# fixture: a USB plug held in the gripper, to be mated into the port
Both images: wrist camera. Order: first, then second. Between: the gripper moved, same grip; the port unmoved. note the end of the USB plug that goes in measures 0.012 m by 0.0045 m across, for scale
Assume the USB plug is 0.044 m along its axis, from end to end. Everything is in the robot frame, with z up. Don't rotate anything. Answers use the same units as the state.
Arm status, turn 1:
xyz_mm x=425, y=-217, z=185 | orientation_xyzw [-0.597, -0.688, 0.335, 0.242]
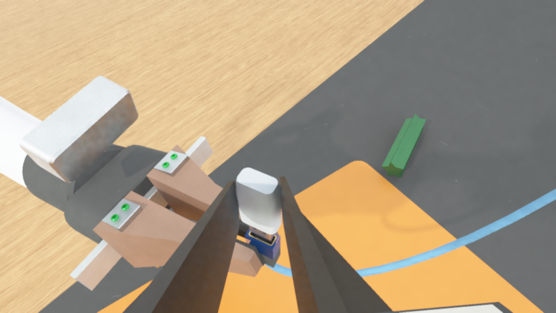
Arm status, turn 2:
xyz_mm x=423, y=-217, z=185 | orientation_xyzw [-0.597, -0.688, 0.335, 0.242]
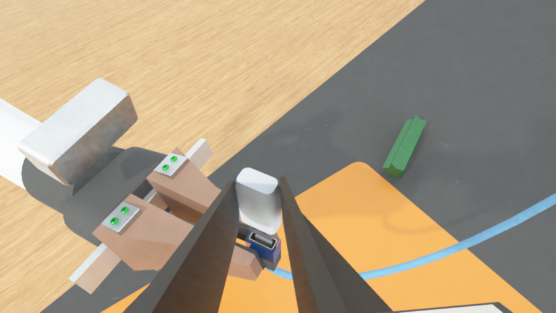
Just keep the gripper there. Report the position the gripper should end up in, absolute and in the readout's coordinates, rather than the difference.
x=423, y=-217, z=185
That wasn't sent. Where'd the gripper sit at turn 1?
x=425, y=-217, z=185
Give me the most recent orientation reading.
[-0.597, -0.688, 0.335, 0.242]
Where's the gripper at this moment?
x=423, y=-217, z=185
